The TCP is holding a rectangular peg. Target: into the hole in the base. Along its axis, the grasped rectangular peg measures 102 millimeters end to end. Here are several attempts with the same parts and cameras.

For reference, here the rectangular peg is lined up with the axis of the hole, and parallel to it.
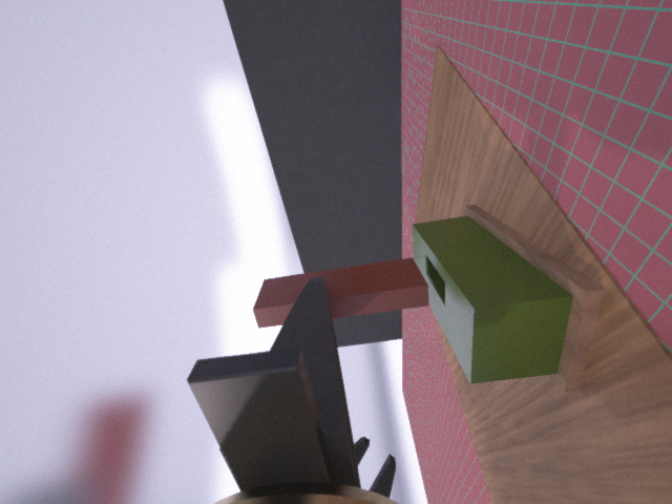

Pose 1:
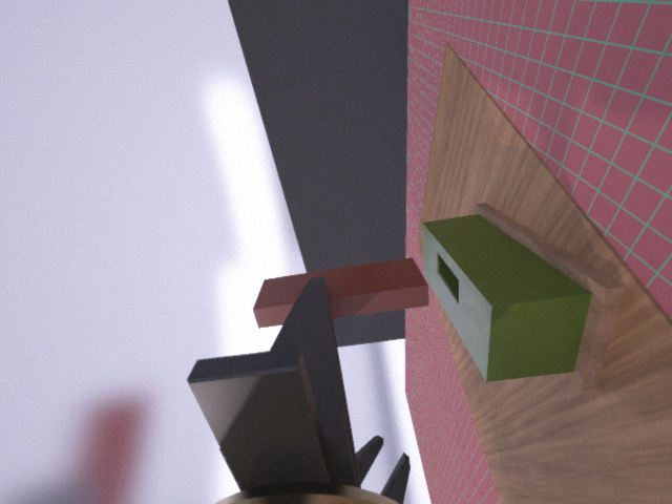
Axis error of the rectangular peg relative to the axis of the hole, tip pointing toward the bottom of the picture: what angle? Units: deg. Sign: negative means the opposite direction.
0

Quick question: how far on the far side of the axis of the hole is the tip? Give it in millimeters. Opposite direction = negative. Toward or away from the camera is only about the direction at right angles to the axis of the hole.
0.0
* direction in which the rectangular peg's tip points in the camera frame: [0.99, -0.15, -0.07]
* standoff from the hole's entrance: 16.5 mm

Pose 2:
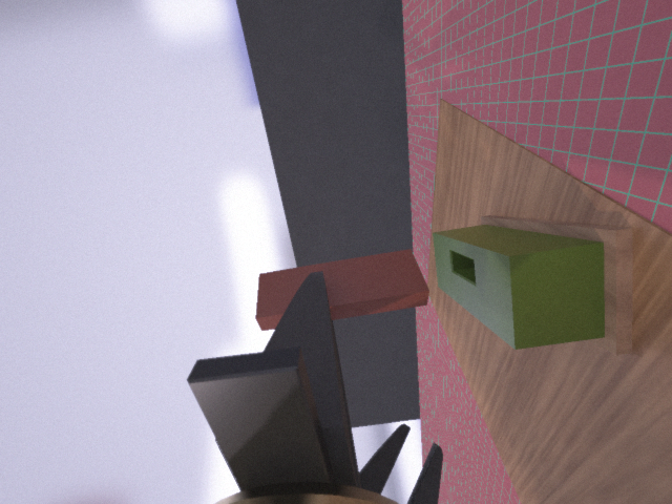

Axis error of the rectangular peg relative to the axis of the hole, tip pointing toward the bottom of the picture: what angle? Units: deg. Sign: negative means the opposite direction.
-1

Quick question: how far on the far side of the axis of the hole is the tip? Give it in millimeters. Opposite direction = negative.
-2.3
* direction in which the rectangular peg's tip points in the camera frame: [0.99, -0.16, -0.01]
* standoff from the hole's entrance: 28.4 mm

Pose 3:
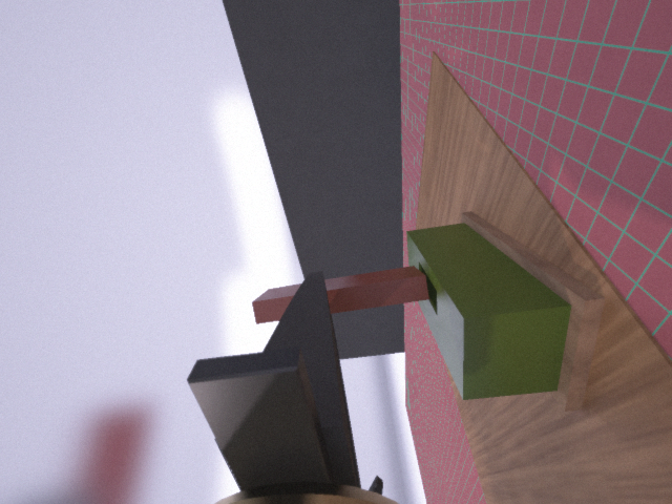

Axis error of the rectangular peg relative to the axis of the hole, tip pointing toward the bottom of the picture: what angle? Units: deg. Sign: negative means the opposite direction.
-1
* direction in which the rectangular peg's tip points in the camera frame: [0.98, -0.16, -0.11]
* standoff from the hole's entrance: 1.9 mm

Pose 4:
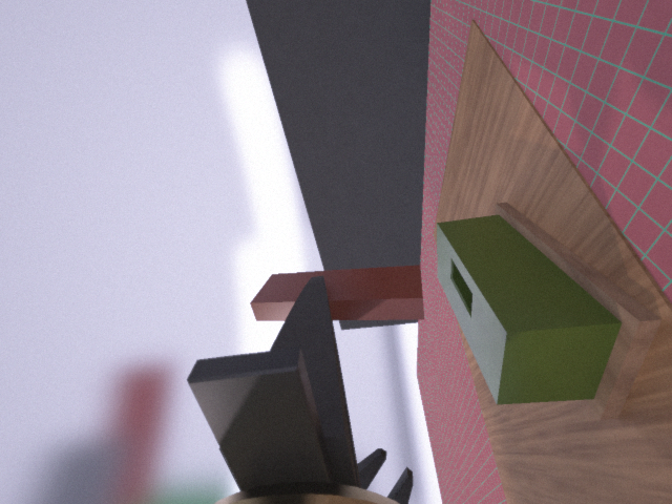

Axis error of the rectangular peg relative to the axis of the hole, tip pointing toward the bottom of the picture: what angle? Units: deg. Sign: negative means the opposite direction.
4

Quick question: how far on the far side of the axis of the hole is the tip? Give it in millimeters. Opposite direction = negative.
-3.1
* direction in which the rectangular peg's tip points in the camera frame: [0.96, -0.07, -0.28]
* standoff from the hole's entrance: 22.3 mm

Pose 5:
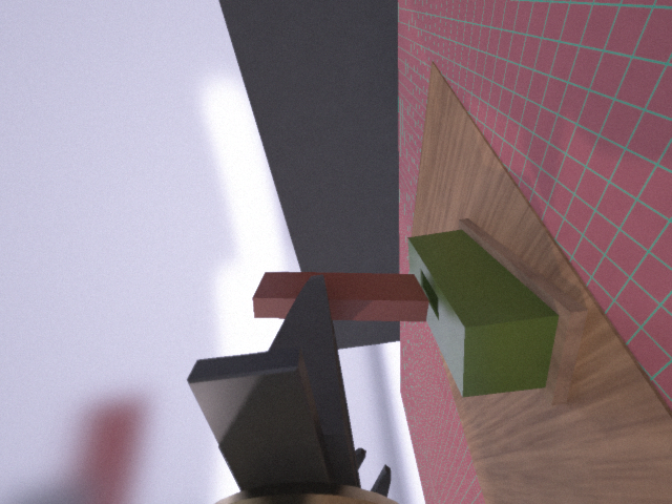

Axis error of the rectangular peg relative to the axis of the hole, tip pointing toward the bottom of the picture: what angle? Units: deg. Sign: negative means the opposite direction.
9
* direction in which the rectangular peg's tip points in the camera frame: [1.00, 0.02, -0.01]
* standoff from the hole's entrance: 6.6 mm

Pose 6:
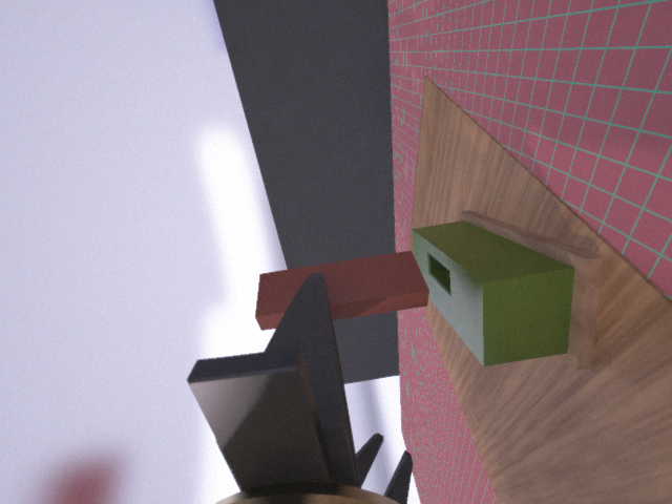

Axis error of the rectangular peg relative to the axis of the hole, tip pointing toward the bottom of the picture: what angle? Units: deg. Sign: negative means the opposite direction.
1

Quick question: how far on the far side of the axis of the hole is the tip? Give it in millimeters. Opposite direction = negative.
-2.5
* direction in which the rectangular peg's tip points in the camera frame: [0.99, -0.15, -0.02]
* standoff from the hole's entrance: 13.2 mm

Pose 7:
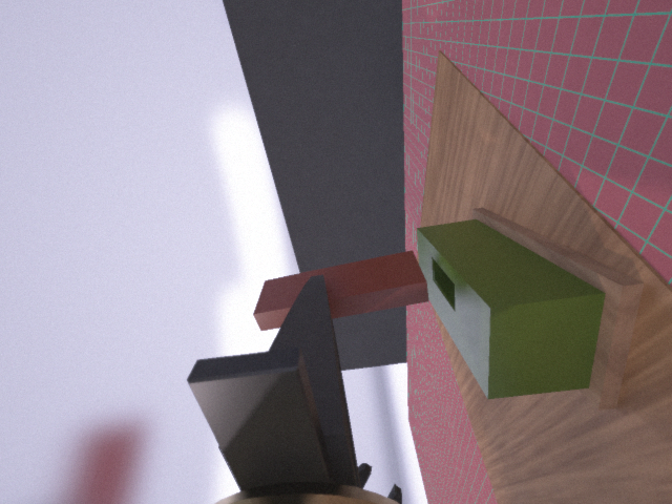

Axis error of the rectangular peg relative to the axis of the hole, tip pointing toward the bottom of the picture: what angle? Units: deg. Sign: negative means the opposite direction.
-3

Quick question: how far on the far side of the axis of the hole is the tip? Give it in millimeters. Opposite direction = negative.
12.0
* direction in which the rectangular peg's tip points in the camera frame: [0.97, -0.20, -0.13]
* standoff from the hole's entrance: 8.9 mm
